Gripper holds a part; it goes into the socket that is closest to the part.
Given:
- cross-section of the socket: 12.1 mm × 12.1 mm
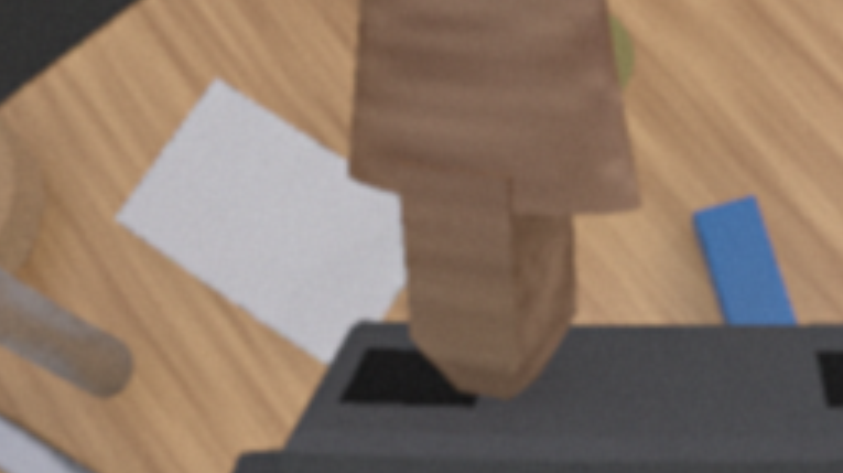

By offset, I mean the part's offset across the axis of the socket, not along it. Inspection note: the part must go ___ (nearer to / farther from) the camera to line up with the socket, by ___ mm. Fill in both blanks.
Farther from, 2.9 mm
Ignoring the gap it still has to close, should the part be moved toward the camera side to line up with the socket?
No
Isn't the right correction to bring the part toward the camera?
No
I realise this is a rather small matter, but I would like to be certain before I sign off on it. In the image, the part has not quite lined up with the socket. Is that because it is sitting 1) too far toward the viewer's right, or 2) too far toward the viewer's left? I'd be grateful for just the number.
1
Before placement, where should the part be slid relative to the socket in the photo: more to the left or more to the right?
It should be slid more to the left.
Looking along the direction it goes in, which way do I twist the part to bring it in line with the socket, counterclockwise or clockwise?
Twist it 23° counterclockwise.
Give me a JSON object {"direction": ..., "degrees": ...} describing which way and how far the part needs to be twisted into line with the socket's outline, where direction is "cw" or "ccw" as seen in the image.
{"direction": "ccw", "degrees": 23}
